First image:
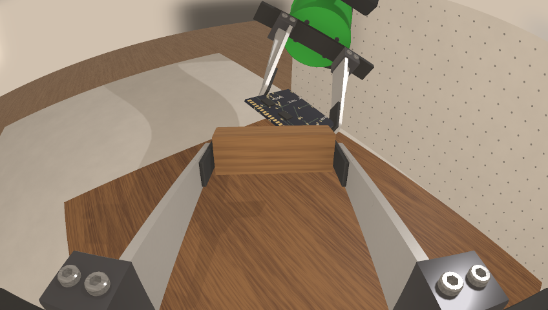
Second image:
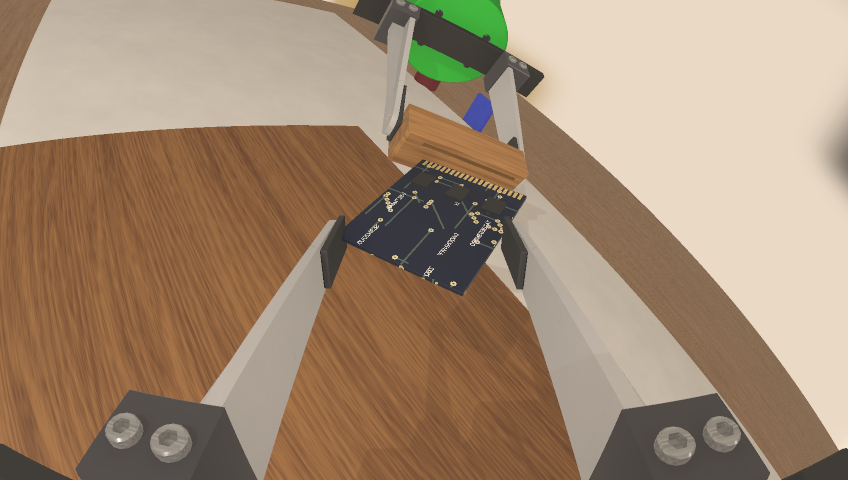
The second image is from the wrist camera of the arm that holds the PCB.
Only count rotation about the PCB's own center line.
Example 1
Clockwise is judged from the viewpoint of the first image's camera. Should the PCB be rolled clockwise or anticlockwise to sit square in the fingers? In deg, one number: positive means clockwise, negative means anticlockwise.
3
